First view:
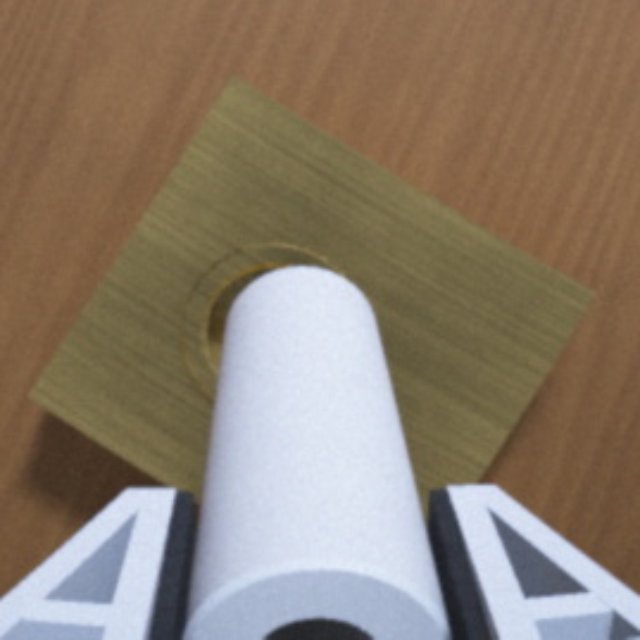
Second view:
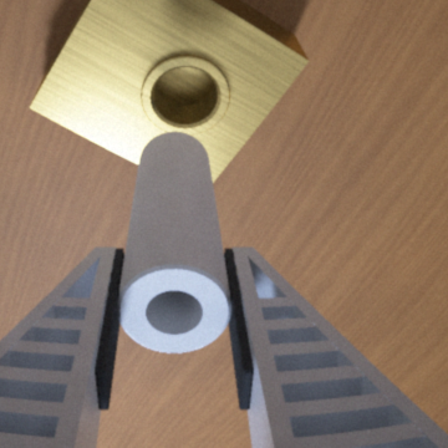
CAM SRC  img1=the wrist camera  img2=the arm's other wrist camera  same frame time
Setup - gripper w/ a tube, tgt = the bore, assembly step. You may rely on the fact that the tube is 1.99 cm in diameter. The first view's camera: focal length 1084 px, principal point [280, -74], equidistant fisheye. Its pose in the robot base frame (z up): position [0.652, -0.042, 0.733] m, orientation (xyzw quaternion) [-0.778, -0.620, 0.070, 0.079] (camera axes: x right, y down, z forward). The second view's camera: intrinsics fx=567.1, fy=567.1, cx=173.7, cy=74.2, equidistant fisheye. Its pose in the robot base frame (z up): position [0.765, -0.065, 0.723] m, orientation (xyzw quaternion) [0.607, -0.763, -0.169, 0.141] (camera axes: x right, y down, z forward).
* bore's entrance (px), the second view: [185, 98]
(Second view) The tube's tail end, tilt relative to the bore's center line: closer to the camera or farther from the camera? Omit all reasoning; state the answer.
closer
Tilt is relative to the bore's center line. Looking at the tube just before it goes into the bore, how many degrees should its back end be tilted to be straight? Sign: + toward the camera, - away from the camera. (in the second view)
-12°
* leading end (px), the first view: [300, 338]
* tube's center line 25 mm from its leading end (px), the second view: [174, 204]
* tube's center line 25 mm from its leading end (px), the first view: [304, 421]
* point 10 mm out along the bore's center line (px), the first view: [272, 344]
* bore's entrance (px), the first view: [273, 333]
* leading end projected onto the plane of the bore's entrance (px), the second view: [173, 110]
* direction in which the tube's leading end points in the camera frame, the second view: [0.00, -0.23, 0.97]
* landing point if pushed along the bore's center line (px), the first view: [299, 305]
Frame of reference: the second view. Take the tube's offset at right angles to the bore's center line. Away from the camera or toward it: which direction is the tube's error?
Away from the camera.
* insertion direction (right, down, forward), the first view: [0.01, 0.21, 0.98]
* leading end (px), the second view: [174, 164]
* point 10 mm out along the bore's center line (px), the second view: [186, 113]
